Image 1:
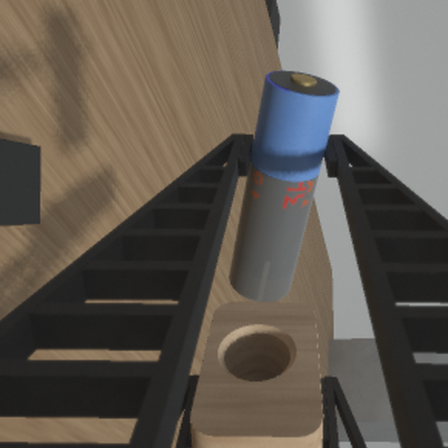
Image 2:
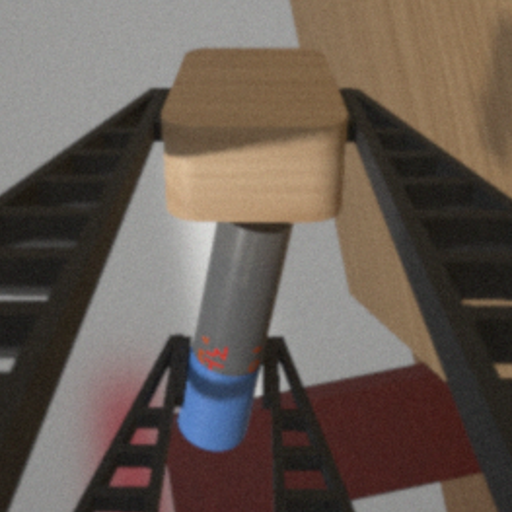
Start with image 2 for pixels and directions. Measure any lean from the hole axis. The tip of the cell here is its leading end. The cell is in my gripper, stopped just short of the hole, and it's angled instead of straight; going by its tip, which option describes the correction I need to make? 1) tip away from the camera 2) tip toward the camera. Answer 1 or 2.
2
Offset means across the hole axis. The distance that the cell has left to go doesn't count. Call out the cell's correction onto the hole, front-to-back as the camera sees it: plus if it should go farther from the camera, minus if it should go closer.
-7.9 mm
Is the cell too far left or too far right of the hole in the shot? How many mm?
Left, 0.8 mm
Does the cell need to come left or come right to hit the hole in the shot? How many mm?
Right, 0.8 mm
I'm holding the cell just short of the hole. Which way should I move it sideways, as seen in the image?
Right.
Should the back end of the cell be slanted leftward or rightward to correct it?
It should be slanted rightward.
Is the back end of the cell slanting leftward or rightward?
It slants leftward.
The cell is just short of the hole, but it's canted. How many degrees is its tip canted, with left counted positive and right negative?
-10.7°
